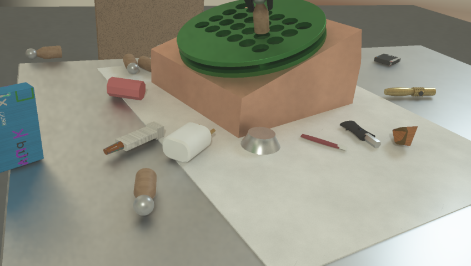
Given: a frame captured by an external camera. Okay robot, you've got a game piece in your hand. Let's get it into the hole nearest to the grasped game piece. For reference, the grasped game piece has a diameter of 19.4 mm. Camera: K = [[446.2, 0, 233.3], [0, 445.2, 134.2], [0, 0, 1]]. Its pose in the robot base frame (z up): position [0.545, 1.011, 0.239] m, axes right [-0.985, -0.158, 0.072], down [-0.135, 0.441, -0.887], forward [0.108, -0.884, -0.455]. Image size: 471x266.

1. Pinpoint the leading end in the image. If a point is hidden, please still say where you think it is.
[262, 31]
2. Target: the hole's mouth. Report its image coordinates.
[261, 35]
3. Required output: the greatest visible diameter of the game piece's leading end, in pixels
14 px
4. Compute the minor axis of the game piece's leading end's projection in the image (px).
6 px
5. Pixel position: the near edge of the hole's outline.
[262, 39]
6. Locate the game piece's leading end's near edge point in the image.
[262, 34]
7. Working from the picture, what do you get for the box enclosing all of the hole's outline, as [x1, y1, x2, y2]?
[253, 31, 270, 39]
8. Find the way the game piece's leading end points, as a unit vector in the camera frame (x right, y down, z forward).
[0.11, 0.79, 0.61]
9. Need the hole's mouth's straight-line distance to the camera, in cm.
58.1 cm
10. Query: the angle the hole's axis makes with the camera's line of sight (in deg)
64.9 degrees
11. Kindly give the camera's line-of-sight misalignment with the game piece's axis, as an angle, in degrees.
65.1 degrees
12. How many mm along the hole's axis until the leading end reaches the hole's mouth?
3.0 mm
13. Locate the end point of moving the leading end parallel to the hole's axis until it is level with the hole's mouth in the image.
[262, 33]
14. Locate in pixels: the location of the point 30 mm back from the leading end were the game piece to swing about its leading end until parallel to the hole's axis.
[259, 8]
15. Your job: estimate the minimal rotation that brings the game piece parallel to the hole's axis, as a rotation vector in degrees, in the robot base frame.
[0, 3, -1]
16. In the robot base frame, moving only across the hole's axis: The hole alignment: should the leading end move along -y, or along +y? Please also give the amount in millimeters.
Can't tell exactly from this view: probably between 1.0 mm -y and 11.0 mm +y. A closer look or another angle would help.
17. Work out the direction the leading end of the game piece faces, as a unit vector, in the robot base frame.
[-0.14, -0.21, -0.97]
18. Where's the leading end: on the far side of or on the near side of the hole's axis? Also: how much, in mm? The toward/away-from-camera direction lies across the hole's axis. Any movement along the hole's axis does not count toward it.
Can't tell exactly from this view: probably between 1.0 mm to the far side and 14.0 mm to the far side. A closer look or another angle would help.
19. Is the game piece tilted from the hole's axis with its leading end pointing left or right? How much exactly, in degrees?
Left, 2.7 degrees
